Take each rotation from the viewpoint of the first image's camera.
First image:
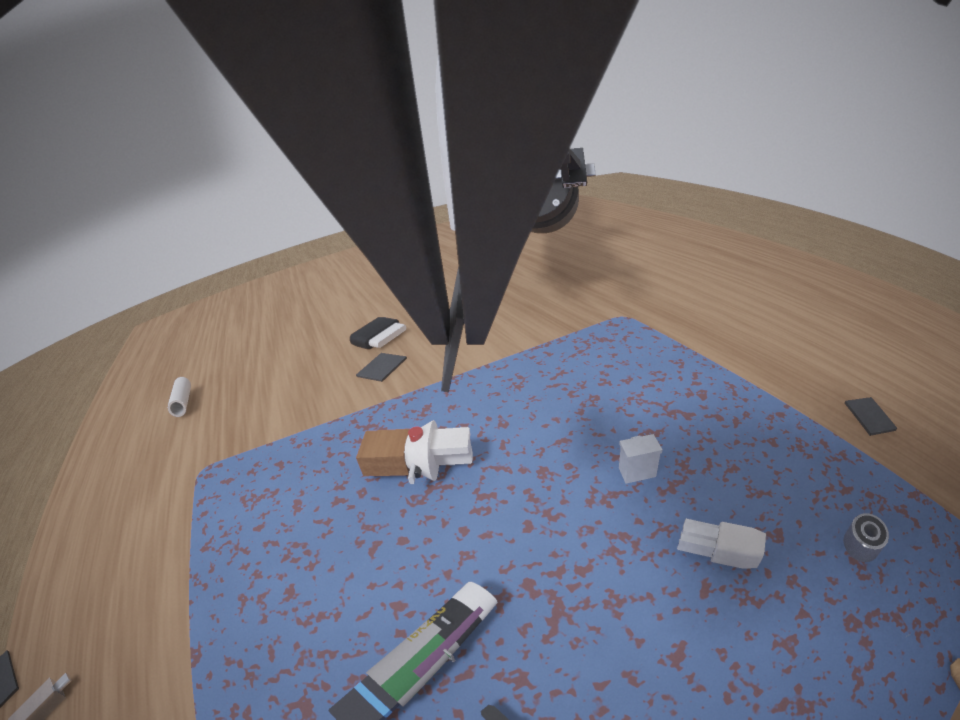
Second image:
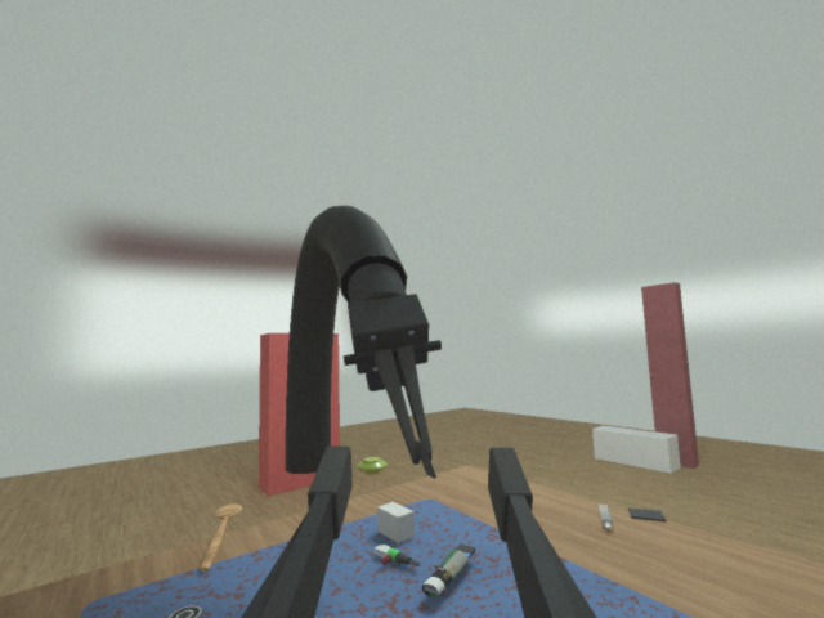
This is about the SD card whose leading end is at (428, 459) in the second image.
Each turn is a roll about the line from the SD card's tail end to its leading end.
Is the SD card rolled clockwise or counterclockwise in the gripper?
Clockwise
